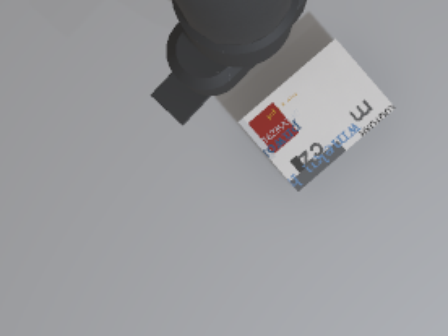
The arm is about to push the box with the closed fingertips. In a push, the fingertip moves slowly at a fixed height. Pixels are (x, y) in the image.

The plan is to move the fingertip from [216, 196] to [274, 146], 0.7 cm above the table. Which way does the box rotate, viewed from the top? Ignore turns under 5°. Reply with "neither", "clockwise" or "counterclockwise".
neither
